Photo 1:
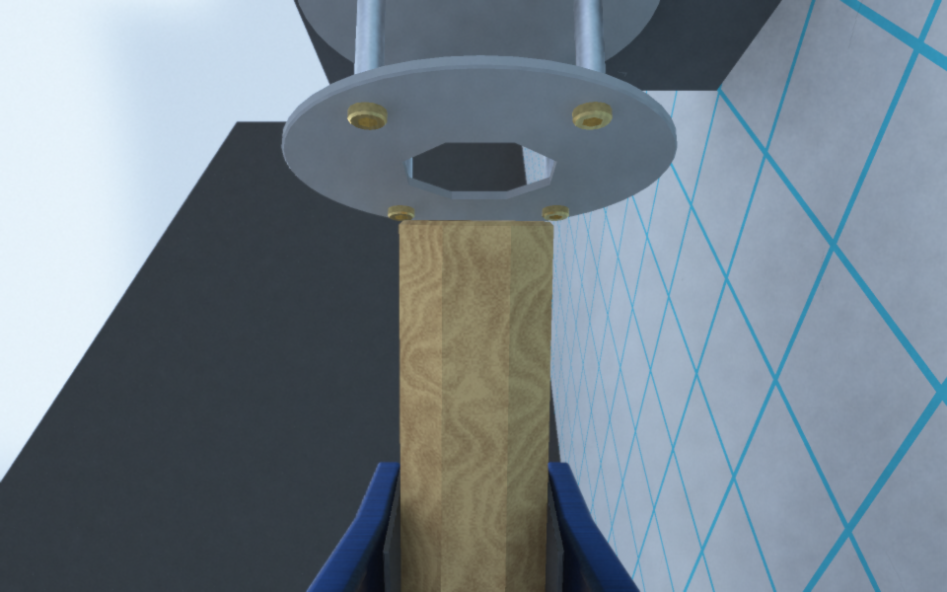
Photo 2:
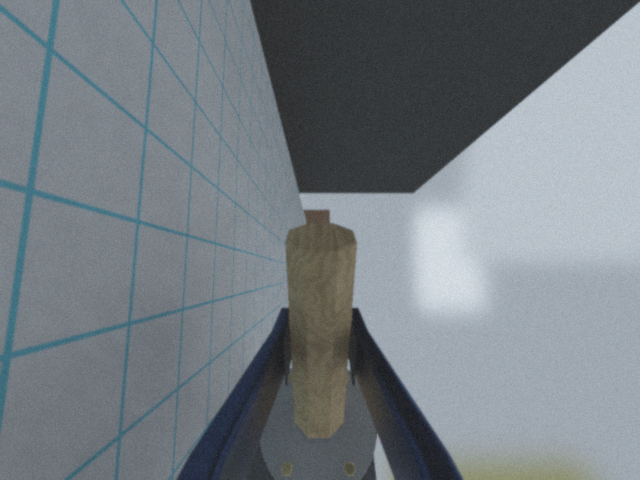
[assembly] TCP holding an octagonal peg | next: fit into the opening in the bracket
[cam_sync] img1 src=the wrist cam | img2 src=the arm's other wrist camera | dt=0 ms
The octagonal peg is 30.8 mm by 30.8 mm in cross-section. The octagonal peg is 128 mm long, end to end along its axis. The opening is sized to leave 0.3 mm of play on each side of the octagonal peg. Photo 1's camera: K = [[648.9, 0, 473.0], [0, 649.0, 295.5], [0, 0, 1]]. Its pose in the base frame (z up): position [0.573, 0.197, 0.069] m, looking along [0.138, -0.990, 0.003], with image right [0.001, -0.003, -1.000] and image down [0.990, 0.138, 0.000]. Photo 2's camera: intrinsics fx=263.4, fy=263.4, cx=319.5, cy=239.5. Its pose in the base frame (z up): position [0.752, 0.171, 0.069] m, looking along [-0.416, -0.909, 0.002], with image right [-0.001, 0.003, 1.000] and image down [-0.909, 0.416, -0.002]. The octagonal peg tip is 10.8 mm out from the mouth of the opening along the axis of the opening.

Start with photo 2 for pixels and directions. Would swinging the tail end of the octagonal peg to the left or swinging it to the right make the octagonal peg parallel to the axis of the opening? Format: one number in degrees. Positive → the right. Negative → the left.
-1
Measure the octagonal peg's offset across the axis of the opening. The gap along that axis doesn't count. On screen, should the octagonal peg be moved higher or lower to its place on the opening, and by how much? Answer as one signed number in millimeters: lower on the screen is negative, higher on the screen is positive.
+1.1 mm
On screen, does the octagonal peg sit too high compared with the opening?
No
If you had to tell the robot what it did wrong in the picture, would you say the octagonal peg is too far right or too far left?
I'd say it's too far right.
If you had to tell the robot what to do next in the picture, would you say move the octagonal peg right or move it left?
I'd say move it left.
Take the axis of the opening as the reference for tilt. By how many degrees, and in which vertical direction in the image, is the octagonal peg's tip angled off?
18° down
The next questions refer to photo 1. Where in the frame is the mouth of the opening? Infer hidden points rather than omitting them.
(479, 173)
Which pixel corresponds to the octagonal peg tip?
(476, 220)
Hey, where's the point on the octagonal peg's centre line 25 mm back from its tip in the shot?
(475, 338)
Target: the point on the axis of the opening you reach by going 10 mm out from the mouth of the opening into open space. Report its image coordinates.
(479, 218)
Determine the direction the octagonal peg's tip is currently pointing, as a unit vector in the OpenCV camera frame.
[0.01, -0.99, -0.12]
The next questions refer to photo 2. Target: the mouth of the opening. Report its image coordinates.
(318, 415)
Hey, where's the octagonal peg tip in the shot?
(319, 412)
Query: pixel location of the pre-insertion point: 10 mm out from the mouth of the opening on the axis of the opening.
(318, 411)
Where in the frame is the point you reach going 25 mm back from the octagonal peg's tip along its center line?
(319, 387)
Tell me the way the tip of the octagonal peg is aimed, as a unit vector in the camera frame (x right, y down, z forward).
[-0.01, 0.90, 0.43]
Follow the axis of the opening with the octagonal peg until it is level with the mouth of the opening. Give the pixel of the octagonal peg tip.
(319, 416)
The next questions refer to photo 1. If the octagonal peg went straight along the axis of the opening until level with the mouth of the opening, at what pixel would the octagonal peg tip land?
(476, 171)
